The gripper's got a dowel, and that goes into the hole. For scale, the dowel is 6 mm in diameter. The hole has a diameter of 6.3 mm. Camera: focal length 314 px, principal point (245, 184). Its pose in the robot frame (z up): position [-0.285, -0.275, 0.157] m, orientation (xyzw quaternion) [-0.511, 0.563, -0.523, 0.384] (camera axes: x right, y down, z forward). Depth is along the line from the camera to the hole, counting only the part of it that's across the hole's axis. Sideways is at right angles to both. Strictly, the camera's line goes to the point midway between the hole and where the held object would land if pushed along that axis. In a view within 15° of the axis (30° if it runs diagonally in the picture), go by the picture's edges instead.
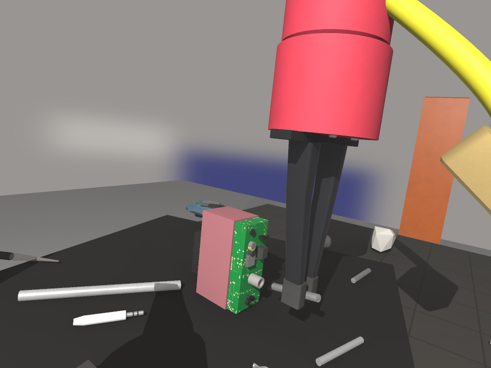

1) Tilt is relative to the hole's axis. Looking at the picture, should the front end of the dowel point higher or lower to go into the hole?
higher

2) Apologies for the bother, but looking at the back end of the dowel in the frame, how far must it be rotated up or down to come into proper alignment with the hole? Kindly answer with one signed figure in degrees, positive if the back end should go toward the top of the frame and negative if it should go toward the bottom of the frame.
-7°

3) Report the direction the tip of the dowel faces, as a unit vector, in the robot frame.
[0.85, 0.47, -0.24]

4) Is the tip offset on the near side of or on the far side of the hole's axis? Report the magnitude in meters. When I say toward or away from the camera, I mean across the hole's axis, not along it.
Far side, 0.0014 m

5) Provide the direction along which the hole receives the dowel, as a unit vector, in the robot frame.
[0.78, 0.63, 0.00]

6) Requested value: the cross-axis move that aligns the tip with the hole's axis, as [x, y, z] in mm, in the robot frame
[-1.4, 1.8, -1.2]

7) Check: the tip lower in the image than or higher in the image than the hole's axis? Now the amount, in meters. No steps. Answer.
Higher, 0.0022 m

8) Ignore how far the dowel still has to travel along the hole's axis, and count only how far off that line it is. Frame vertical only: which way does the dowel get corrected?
Toward the bottom

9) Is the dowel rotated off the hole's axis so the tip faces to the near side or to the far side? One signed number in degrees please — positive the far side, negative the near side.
+16

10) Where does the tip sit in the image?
(273, 286)

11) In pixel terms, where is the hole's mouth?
(260, 283)

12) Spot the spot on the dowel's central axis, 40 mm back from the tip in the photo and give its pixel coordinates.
(310, 296)

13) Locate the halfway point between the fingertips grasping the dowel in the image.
(298, 300)

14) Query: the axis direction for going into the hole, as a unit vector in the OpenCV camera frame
[-0.76, -0.18, 0.63]

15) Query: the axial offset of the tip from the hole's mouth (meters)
0.0120 m

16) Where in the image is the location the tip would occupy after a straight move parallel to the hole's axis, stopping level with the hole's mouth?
(262, 281)

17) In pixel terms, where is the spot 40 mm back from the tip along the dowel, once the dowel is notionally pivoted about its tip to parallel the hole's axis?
(315, 305)

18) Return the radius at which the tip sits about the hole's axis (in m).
0.0026 m
